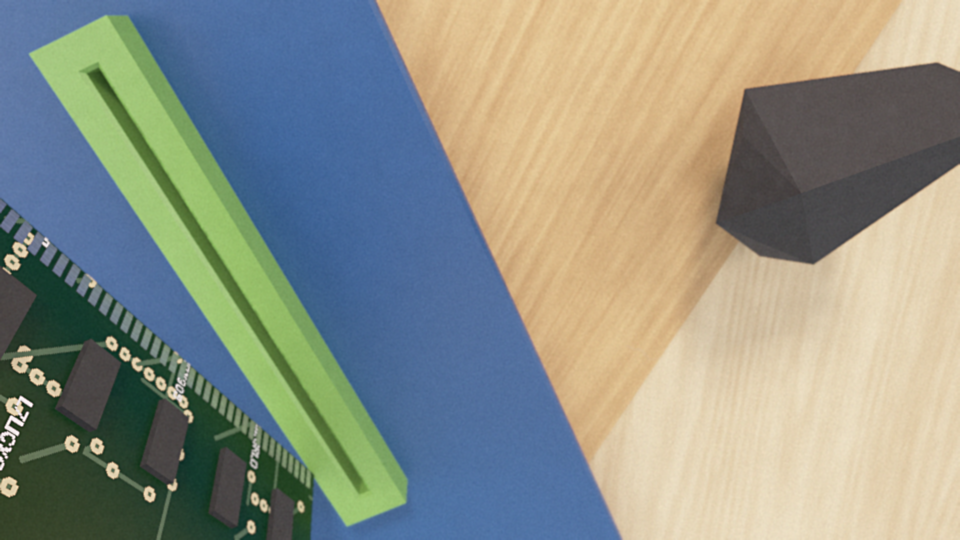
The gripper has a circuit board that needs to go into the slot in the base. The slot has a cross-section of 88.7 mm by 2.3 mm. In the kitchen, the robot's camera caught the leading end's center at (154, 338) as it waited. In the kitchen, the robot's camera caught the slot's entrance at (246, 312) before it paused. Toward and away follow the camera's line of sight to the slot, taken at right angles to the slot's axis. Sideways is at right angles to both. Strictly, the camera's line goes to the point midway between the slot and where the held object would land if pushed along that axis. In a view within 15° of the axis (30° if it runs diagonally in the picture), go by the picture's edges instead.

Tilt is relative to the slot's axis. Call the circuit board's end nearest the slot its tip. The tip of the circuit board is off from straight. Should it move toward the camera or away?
away
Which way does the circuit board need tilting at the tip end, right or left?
Right
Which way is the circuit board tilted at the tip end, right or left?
Left
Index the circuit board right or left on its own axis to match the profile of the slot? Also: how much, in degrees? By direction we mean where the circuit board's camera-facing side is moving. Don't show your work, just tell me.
0.5° right
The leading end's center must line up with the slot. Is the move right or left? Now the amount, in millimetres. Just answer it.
9.1 mm right
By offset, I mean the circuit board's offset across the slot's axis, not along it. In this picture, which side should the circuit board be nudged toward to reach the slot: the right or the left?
It should be nudged toward the right.
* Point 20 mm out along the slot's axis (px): (209, 371)
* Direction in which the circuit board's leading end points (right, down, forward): [-0.14, -0.64, 0.76]
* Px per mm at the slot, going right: 5.9
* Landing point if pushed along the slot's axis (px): (188, 299)
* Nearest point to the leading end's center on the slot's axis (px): (221, 352)
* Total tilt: 19.1°
